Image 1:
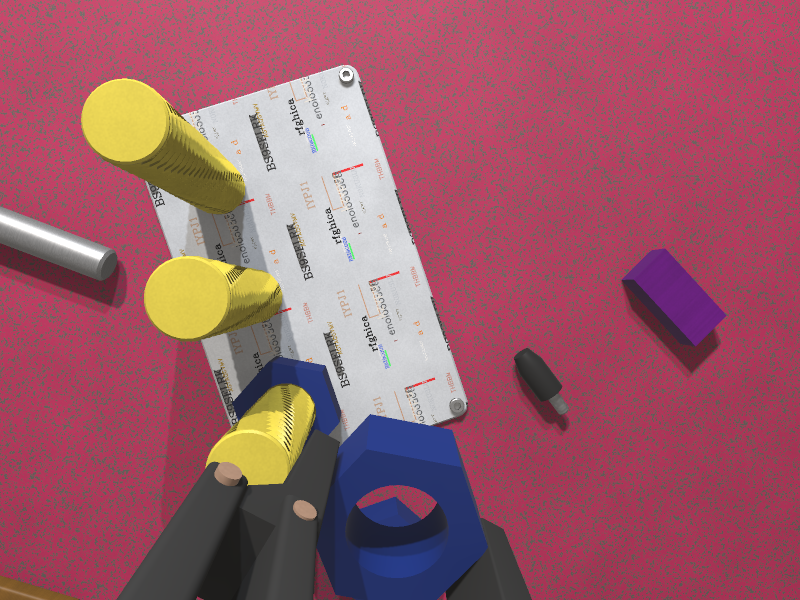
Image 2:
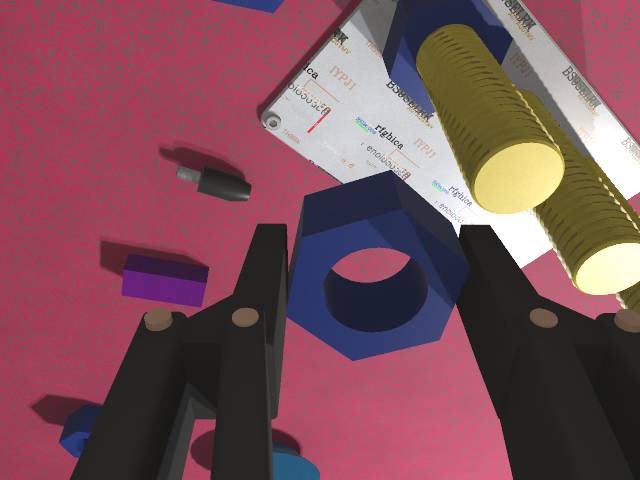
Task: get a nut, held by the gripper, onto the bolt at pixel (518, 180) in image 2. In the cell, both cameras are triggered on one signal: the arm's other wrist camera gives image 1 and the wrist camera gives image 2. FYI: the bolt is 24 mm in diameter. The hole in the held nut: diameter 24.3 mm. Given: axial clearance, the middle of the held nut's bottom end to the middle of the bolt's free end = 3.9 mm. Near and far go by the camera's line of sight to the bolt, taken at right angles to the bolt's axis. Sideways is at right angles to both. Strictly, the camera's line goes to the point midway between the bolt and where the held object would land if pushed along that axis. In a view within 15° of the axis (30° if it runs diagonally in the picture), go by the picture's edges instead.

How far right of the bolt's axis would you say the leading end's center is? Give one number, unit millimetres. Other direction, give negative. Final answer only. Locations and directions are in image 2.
-40.7
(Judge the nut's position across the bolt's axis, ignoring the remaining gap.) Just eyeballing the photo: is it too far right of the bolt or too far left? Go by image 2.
It's too far left.
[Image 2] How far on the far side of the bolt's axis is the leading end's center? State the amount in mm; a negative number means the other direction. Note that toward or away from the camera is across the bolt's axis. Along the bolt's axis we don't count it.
1.2
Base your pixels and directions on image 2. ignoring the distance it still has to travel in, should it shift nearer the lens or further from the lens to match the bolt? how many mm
nearer the lens, 1.2 mm
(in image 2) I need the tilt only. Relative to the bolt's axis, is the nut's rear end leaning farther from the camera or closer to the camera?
closer
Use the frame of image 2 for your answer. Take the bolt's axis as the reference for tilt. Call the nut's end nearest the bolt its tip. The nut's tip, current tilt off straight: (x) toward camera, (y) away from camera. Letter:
y
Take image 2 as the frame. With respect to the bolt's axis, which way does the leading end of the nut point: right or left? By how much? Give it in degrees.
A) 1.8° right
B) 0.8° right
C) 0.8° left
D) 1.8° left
D
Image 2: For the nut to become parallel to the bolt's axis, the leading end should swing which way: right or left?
right
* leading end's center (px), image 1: (396, 486)
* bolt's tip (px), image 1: (247, 472)
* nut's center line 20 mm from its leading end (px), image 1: (396, 531)
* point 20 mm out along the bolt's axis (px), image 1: (229, 499)
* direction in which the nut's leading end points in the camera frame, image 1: [-0.01, -0.19, 0.98]
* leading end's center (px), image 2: (368, 245)
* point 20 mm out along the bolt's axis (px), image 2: (547, 233)
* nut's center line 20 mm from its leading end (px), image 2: (374, 291)
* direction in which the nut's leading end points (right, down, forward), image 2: [0.00, -0.52, 0.85]
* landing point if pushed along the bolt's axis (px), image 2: (366, 235)
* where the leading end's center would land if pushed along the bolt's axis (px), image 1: (395, 481)
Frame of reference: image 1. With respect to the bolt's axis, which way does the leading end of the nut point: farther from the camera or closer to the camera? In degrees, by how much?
closer, 10.8°
